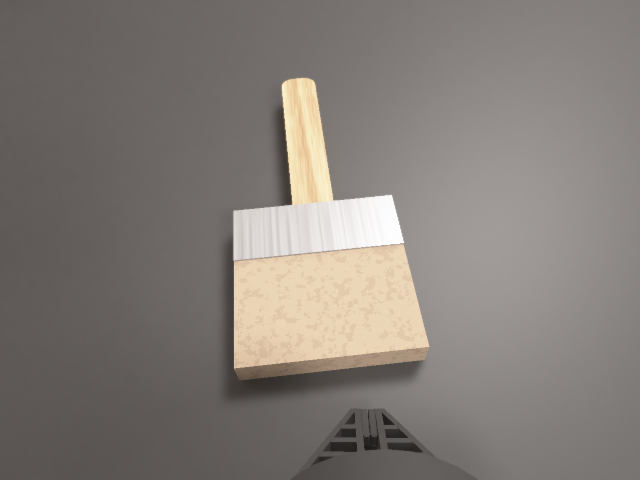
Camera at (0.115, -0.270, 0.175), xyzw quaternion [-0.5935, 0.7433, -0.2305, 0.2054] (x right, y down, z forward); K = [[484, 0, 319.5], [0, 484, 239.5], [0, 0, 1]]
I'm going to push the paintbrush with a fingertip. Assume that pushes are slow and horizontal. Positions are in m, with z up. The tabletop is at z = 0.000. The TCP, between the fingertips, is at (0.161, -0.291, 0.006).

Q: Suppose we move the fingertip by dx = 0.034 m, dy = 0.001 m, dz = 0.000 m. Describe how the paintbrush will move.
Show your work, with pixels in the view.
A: The push goes from (367, 413) to (341, 325).
In the view, it goes mostly up.
The center of mass is at (316, 230).
The push's line passes through the center of mass.
Pushing up, through the center of mass, slides it with almost no turn.
Answer: It slides along with almost no turn.
